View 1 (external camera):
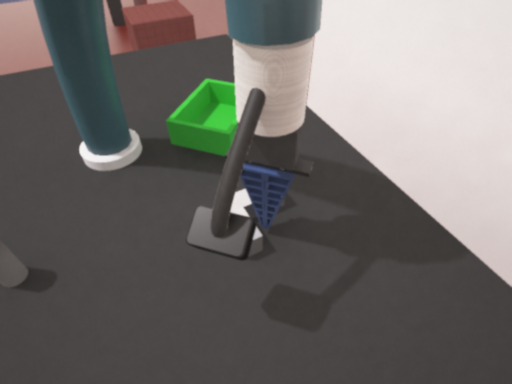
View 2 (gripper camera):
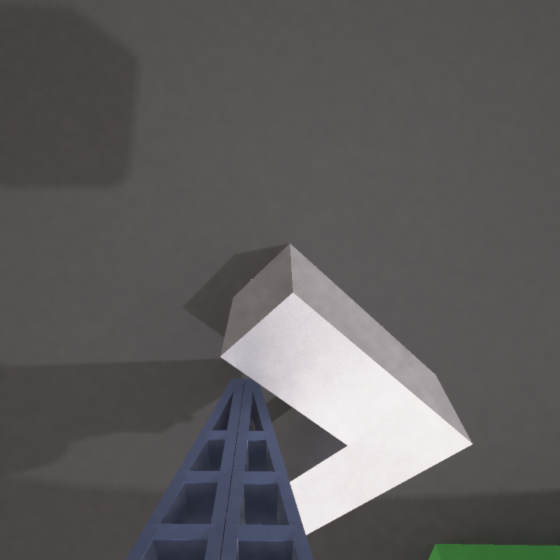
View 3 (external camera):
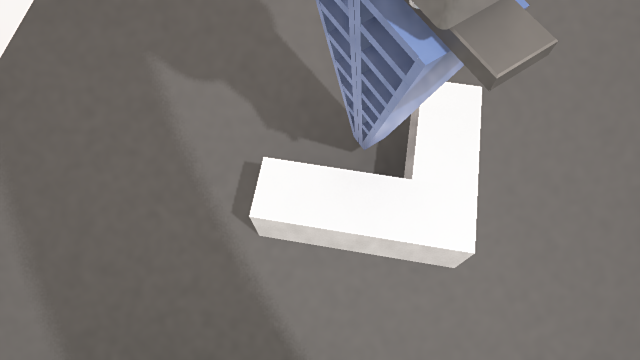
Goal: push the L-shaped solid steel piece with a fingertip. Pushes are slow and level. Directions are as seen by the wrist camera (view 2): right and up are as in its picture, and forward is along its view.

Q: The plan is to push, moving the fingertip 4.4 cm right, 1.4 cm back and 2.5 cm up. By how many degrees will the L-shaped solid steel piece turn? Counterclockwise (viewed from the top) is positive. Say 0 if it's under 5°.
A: -42
